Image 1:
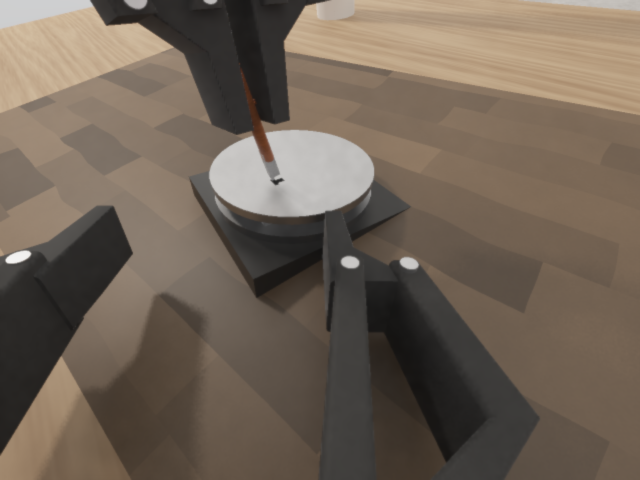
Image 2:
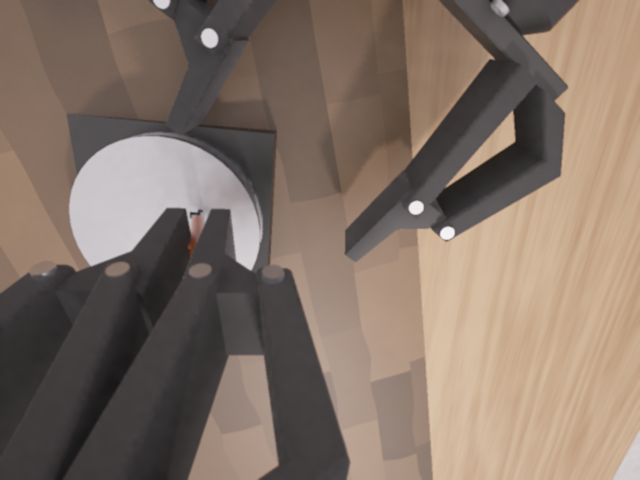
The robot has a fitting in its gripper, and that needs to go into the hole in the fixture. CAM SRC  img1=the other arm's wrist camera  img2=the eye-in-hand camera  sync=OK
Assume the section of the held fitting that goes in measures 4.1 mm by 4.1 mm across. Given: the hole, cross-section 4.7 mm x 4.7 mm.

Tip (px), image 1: (274, 175)
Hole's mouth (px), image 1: (278, 180)
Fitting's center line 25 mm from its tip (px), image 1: (253, 119)
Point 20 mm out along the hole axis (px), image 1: (273, 132)
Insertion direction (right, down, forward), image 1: [-0.02, 0.72, 0.69]
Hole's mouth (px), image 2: (196, 215)
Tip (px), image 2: (197, 217)
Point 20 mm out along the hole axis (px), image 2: (179, 236)
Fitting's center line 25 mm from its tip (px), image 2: (197, 240)
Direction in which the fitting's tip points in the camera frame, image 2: [-0.29, -0.34, 0.89]
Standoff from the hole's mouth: 3.2 mm
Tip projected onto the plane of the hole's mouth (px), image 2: (200, 214)
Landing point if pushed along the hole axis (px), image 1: (275, 182)
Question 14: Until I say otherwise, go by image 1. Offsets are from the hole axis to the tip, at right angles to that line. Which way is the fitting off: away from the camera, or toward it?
toward
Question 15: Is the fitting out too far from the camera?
No
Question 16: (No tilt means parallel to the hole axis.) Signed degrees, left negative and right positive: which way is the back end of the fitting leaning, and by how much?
-11°
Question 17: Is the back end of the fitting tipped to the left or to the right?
left
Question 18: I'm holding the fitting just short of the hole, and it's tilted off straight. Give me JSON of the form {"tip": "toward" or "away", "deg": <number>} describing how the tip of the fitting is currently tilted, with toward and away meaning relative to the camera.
{"tip": "away", "deg": 11}
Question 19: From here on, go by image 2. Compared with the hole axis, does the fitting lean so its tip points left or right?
Left
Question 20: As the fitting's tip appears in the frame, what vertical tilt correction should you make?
Tip tilted up
